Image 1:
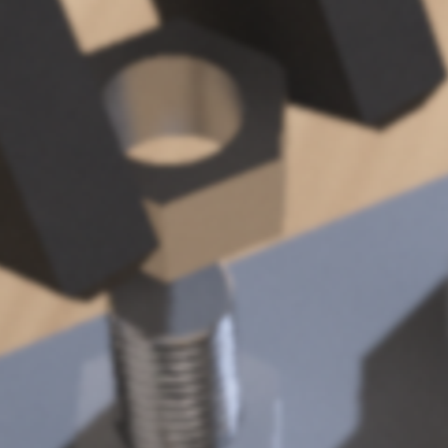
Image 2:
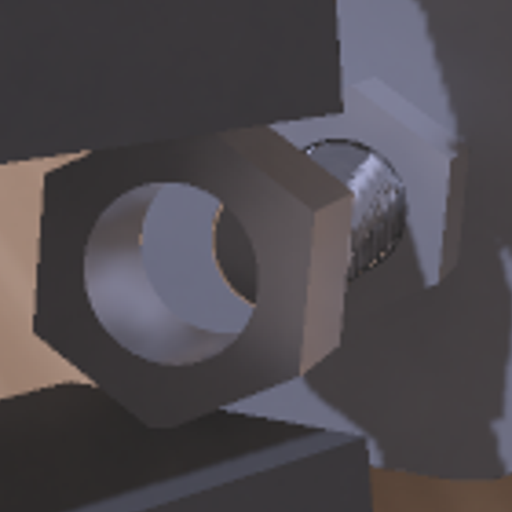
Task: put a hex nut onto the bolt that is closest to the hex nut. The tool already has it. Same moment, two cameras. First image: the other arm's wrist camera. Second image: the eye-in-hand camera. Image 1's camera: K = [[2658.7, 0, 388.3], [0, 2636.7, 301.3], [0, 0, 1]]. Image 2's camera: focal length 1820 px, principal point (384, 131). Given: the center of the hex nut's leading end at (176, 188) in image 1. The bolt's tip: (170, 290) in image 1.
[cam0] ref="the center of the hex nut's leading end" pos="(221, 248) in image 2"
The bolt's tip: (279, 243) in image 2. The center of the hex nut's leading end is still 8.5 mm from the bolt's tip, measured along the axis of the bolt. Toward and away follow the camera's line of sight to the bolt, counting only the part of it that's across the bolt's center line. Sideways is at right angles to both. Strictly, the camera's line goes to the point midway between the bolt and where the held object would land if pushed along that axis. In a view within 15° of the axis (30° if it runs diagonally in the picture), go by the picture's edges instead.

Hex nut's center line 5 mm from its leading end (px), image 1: (172, 130)
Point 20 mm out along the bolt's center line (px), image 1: (157, 68)
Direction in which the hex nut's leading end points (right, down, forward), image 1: [-0.01, 0.63, 0.78]
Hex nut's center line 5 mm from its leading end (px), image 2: (184, 266)
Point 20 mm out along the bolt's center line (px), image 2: (150, 320)
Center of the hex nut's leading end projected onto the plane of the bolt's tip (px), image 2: (270, 221)
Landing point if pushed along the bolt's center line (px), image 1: (181, 276)

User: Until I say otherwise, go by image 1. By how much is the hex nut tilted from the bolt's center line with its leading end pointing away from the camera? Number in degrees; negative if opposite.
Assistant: -2

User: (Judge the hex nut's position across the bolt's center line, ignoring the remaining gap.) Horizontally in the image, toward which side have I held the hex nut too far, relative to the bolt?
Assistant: The right.

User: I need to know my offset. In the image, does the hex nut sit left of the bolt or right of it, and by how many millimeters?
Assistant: Right of it, 1 mm
